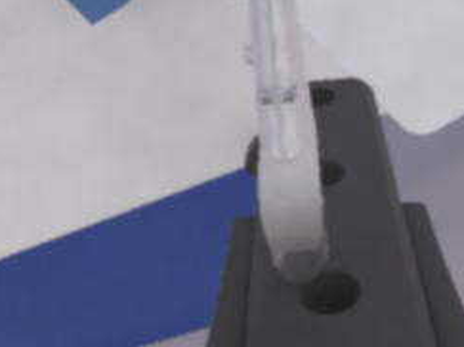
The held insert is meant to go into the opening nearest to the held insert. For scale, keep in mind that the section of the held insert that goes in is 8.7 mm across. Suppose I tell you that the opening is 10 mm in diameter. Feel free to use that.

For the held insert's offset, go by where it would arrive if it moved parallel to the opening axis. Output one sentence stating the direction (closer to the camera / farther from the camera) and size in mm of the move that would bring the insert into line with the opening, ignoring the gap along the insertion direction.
Move it 3.2 mm closer to the camera.
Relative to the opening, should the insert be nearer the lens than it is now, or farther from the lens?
Nearer
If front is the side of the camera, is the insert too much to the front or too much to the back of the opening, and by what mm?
Too much to the back, 3.2 mm.
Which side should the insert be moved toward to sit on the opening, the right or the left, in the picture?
right
